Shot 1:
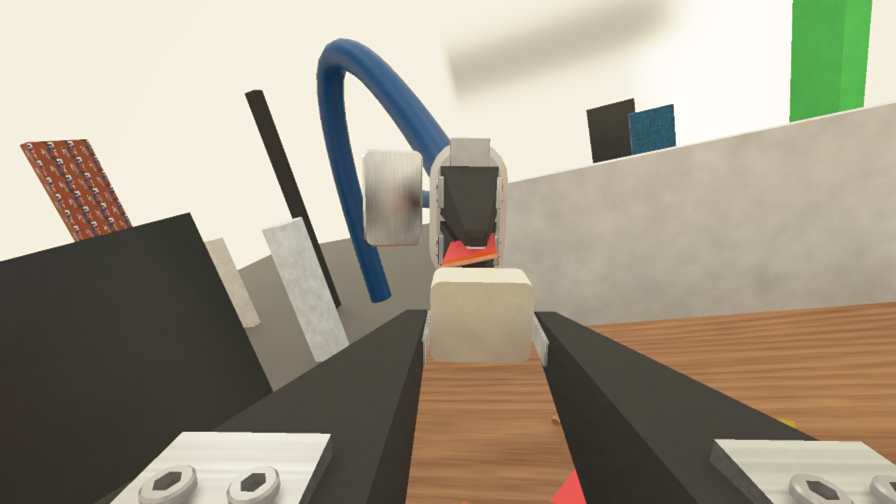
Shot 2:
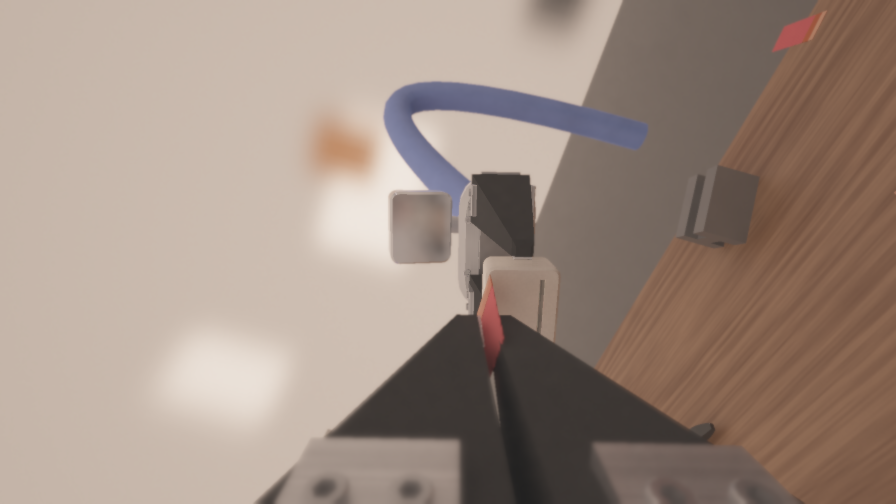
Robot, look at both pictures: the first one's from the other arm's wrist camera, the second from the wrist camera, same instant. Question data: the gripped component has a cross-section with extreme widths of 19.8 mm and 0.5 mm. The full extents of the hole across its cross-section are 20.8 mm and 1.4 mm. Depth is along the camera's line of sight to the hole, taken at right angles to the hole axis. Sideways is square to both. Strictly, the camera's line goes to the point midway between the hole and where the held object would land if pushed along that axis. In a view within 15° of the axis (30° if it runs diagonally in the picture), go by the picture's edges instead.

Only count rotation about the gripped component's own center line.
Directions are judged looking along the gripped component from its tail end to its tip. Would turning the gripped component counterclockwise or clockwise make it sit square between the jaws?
Counterclockwise
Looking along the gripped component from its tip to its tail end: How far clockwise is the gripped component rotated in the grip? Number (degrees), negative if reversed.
-14
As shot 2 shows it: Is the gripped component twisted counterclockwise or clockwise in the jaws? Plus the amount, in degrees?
14 degrees clockwise
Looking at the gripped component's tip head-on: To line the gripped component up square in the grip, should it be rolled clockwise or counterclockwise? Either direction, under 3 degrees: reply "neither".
Clockwise
